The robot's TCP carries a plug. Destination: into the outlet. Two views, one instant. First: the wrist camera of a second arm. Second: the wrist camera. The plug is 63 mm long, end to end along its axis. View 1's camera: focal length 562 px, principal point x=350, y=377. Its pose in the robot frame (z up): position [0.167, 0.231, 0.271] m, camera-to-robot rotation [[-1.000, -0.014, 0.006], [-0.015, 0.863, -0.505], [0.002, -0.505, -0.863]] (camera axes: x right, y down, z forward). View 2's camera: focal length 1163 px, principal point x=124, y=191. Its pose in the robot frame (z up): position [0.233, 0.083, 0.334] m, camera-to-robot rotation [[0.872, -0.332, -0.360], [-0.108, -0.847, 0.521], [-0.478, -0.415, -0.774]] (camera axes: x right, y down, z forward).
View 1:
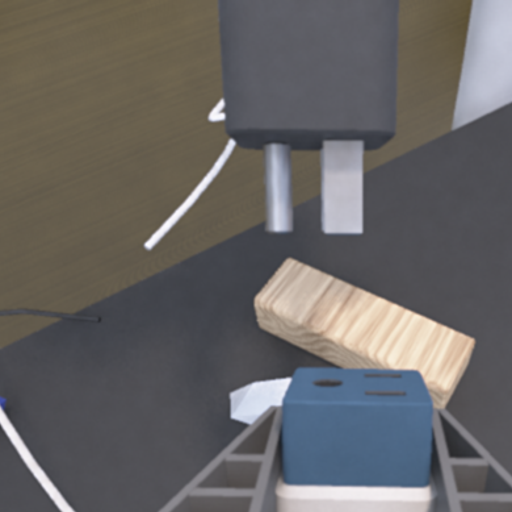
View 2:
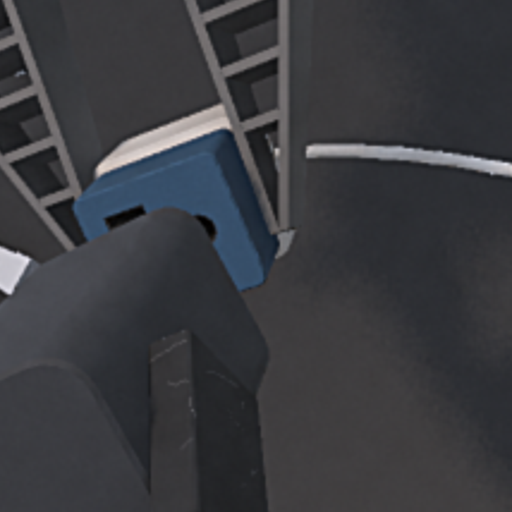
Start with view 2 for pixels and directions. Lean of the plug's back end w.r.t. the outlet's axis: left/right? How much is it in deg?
0°
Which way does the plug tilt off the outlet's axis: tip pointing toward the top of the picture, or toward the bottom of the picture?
down
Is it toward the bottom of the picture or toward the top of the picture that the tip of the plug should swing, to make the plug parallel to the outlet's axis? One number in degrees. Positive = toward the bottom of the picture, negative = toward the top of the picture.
-2
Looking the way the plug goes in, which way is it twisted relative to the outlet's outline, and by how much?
Counterclockwise, 6°
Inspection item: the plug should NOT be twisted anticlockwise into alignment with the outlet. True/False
True
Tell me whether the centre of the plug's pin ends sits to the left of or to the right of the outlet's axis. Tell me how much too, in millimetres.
7 mm right
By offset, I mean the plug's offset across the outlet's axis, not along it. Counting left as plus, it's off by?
-7 mm
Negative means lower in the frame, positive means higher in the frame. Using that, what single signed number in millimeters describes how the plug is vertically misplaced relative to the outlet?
+5 mm
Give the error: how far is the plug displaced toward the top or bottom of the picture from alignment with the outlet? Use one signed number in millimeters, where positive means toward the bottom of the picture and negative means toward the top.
-5 mm
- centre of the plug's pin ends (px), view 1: x=312, y=233
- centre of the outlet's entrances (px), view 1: x=357, y=383
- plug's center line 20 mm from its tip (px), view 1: x=310, y=112
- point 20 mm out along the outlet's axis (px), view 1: x=359, y=279
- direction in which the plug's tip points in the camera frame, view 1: [0.00, 0.96, 0.28]
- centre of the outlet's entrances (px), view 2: x=167, y=242
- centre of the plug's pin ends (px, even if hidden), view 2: x=172, y=282
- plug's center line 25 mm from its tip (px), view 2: x=125, y=352
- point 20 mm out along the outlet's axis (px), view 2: x=137, y=287
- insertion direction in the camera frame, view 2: [0.26, -0.30, 0.92]
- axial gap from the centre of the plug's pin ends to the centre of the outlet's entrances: 28 mm
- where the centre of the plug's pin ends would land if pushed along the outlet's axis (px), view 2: x=210, y=218
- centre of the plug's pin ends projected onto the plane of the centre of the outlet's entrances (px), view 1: x=313, y=384
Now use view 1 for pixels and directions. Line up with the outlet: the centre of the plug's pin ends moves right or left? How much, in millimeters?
9 mm right
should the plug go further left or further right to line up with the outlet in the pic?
further right
